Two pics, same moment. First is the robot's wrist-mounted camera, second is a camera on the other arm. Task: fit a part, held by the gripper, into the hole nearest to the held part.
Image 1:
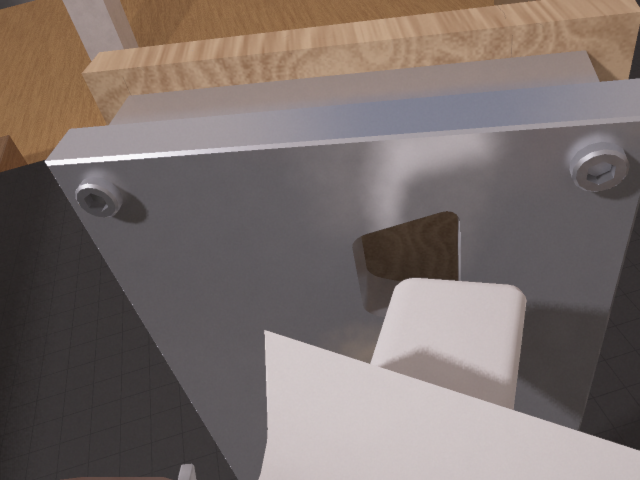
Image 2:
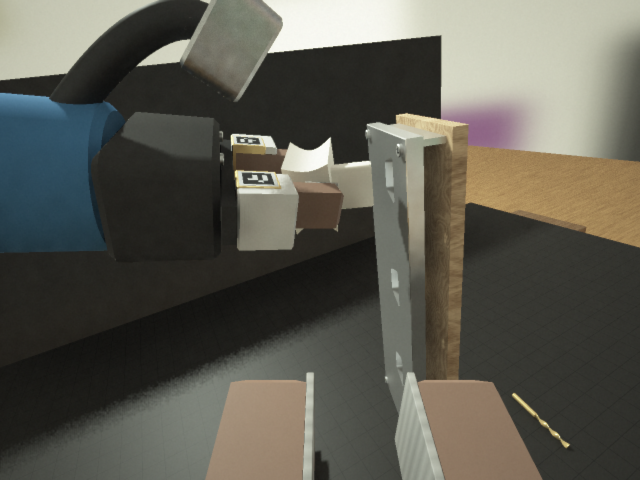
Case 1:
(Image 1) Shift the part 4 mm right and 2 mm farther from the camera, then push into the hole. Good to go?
Not yet. That move goes the wrong way. Tilt the part's back end 12° right, pivoting on its tip. Roll it 14° counterclockwise, as seen from its back end. Move the part 4 mm left and 2 mm farther from the camera. Then slide it straight in.
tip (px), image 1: [443, 329]
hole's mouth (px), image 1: [408, 277]
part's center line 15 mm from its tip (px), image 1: [417, 442]
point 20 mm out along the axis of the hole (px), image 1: [406, 408]
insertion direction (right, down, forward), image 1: [0.12, -0.70, 0.71]
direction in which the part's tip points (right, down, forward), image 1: [0.32, -0.69, 0.65]
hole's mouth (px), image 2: [389, 178]
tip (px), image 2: [371, 180]
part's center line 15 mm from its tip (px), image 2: [342, 183]
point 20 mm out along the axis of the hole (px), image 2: [351, 184]
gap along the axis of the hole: 10 mm
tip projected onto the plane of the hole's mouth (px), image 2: [391, 177]
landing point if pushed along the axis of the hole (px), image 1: [441, 268]

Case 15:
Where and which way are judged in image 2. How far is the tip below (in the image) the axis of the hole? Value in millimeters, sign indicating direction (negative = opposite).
0

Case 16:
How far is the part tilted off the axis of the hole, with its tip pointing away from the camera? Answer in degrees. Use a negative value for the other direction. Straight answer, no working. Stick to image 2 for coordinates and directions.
-11
